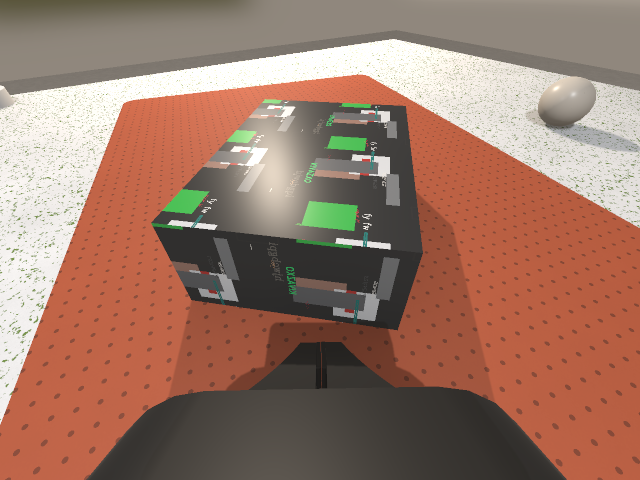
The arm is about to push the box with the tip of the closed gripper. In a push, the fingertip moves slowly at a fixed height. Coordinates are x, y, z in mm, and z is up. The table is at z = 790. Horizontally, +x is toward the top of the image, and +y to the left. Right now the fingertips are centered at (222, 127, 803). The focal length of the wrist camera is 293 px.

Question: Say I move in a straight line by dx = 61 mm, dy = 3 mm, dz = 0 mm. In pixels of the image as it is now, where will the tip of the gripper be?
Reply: (316, 256)

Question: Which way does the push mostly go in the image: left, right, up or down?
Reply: up

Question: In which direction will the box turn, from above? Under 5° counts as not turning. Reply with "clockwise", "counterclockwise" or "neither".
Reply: neither

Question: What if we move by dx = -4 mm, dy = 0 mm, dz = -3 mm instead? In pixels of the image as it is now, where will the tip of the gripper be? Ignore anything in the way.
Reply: (320, 369)
